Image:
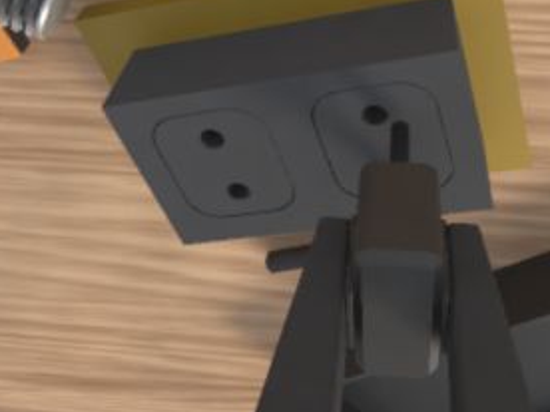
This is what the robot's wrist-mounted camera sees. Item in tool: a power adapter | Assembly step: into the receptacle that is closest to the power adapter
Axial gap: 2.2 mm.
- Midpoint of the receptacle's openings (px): [383, 144]
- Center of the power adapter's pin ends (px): [399, 157]
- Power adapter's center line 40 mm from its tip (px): [397, 322]
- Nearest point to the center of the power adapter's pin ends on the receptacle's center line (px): [383, 151]
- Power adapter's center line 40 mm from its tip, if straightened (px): [399, 330]
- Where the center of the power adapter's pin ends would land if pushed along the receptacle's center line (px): [399, 150]

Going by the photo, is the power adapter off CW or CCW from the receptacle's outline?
It's off 13° CW.

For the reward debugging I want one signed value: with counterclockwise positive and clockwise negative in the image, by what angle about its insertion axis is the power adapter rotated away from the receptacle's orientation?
-13°

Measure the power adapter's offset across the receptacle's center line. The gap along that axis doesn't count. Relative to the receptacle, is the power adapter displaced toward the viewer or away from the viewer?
Away from the viewer

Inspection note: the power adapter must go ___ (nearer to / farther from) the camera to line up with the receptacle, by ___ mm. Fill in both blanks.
Nearer to, 1.9 mm

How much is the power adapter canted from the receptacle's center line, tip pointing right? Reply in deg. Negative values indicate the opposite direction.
1

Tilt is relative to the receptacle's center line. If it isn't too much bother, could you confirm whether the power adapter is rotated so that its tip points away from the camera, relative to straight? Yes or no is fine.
Yes

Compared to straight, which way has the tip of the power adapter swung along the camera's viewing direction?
Away from the camera
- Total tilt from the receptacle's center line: 3°
